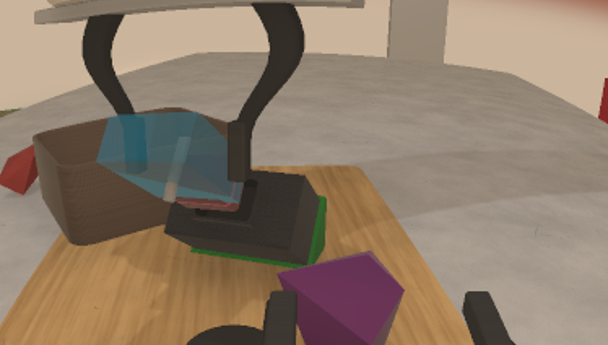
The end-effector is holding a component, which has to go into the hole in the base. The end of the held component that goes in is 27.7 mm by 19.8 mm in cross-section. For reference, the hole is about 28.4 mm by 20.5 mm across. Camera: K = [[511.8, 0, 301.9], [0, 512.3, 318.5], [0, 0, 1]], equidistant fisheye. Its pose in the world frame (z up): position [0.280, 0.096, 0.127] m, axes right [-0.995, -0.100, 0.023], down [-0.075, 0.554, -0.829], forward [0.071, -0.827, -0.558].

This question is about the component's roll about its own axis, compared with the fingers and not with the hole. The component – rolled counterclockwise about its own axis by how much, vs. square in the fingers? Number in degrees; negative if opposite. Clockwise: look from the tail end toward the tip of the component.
1

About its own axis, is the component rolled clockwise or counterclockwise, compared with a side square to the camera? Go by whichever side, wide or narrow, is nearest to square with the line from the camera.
Counterclockwise

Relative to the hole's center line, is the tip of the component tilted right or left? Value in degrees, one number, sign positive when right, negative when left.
4

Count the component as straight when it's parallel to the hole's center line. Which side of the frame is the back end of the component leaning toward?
Left

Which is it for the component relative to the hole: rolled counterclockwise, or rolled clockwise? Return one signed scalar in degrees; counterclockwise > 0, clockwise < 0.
1

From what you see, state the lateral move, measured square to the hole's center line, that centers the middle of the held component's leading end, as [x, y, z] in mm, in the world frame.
[-0.1, 0.1, 0.0]

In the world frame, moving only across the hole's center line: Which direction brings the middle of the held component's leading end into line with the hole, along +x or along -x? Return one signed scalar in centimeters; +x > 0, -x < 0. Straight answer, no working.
-0.01

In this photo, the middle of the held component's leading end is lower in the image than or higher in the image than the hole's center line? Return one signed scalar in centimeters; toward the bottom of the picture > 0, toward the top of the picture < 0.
-0.01

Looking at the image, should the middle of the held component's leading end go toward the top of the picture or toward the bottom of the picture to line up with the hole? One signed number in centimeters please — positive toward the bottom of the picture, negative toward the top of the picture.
0.01

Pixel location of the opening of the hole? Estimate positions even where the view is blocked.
(225, 197)

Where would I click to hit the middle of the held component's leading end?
(215, 189)

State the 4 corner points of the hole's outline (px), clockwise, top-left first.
(203, 174), (258, 179), (249, 222), (193, 215)

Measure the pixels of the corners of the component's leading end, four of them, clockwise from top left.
(195, 168), (246, 170), (238, 211), (186, 207)

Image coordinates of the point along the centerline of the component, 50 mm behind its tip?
(156, 146)

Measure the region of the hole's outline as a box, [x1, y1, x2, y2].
[193, 174, 258, 222]

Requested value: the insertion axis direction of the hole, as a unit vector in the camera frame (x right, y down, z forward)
[0.21, 0.08, 0.97]

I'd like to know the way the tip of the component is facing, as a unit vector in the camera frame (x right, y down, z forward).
[0.28, 0.09, 0.95]

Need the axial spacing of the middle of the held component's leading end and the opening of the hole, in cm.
1.22 cm

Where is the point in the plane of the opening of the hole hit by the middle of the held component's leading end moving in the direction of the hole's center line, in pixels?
(225, 197)
